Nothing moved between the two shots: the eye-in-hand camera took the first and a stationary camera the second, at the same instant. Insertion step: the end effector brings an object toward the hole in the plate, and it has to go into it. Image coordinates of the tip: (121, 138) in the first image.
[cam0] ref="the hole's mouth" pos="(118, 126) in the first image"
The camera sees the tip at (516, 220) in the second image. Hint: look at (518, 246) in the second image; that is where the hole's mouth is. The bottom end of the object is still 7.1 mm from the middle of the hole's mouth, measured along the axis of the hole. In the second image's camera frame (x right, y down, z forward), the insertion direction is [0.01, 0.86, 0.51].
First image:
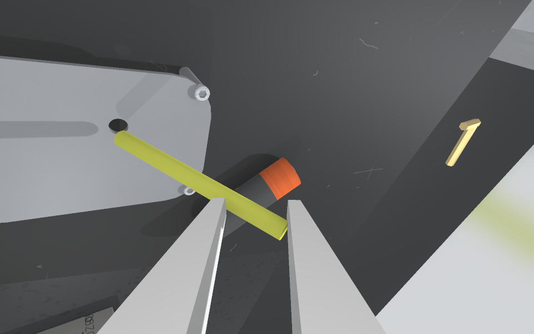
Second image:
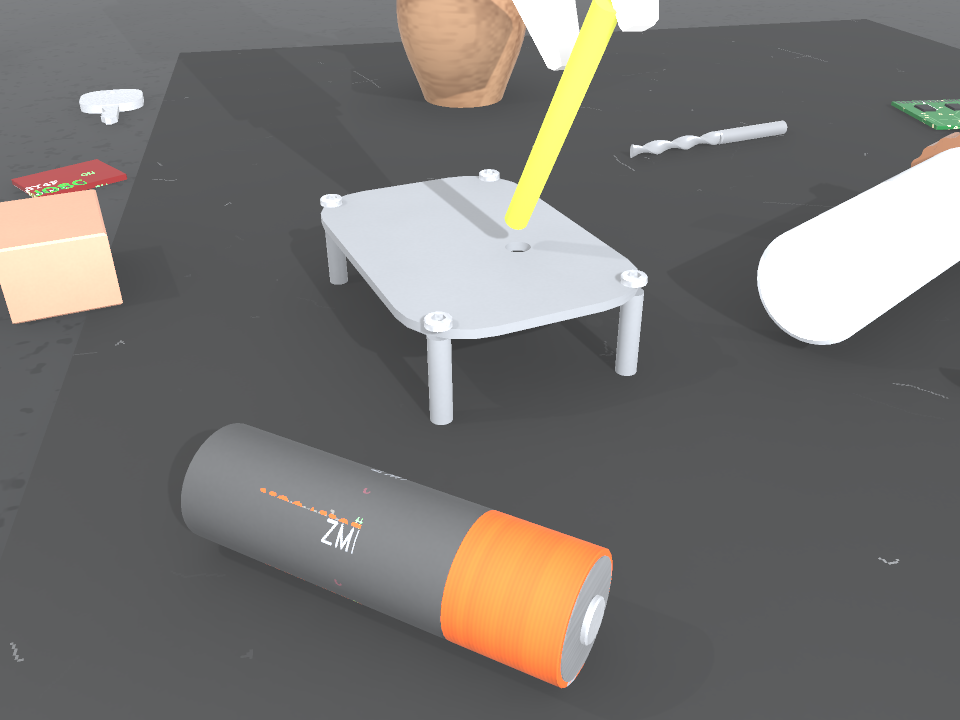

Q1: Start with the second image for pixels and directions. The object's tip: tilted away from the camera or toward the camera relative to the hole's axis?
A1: Away

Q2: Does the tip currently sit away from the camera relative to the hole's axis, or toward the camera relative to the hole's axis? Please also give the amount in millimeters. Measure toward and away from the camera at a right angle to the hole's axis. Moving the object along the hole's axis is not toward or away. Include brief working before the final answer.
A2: The second image: tip at (516, 220), hole at (518, 246)
The first image: tip at (121, 138), hole at (118, 126)
Let g be the gap along the axis, d the offset away from the second image's camera, and s the offset to the right in the second image
s ≈ -0.6 mm
In the second image it looks 6.3 mm out along the axis: 0.92 g + 0.4 d = 6.3
In the first image it looks 0.1 mm across the axis (right is positive): -0.81 d + 0.58 s = 0.1
Solving: g = 7.1 mm, d = -0.6 mm
So: Toward, 0.6 mm

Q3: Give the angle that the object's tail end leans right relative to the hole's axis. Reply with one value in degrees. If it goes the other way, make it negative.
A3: 15
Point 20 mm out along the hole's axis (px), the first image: (125, 157)
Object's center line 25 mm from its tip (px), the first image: (177, 170)
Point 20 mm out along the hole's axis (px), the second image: (519, 166)
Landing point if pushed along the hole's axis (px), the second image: (515, 247)
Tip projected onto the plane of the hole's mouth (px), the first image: (119, 128)
